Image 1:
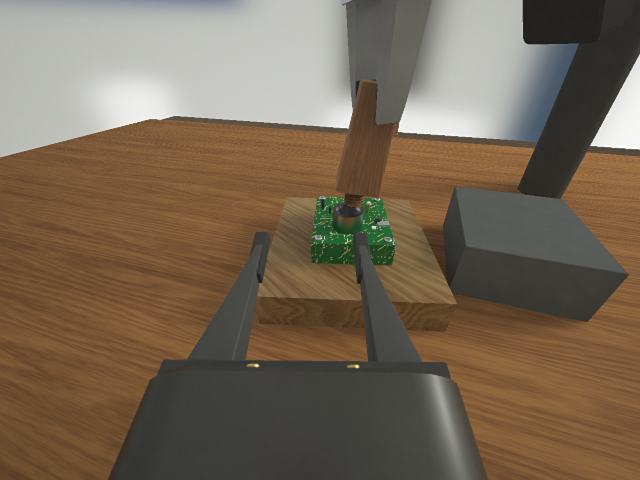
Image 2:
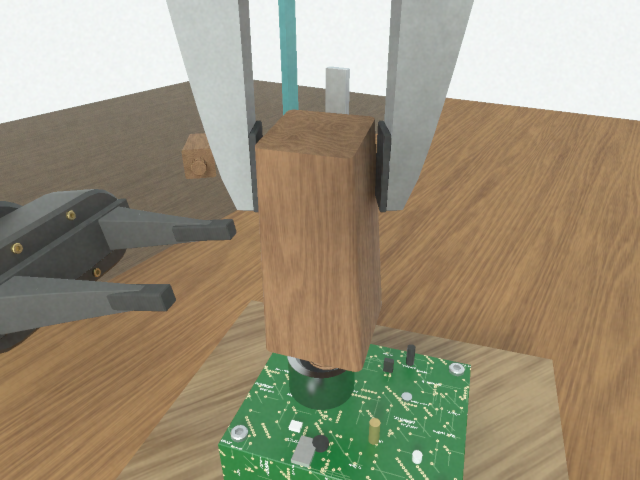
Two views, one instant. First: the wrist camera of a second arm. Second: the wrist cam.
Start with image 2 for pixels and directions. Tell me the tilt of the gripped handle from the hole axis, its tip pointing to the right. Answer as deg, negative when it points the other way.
2

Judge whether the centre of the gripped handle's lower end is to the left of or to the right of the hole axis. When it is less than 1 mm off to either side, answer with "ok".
Right

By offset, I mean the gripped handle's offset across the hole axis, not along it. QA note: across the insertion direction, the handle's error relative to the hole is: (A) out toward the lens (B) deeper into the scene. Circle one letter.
A

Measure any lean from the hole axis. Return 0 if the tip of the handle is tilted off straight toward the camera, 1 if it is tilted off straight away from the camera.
1

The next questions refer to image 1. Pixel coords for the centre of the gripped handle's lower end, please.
(352, 203)

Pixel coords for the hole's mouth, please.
(348, 209)

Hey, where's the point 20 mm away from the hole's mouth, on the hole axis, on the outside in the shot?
(349, 186)

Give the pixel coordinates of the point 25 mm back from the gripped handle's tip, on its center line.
(359, 173)

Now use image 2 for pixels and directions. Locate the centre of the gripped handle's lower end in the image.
(327, 352)

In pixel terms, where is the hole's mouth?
(321, 353)

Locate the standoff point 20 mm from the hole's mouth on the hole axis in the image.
(321, 310)

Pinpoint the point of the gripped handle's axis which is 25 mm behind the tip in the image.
(325, 303)

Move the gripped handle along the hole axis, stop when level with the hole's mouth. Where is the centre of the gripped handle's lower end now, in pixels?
(327, 361)

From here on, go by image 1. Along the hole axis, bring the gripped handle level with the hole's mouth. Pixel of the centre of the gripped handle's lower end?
(352, 207)

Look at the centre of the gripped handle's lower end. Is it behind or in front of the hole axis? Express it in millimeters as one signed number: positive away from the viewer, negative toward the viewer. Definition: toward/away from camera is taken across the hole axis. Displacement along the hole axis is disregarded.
3.8

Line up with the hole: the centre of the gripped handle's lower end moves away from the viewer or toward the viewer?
Toward
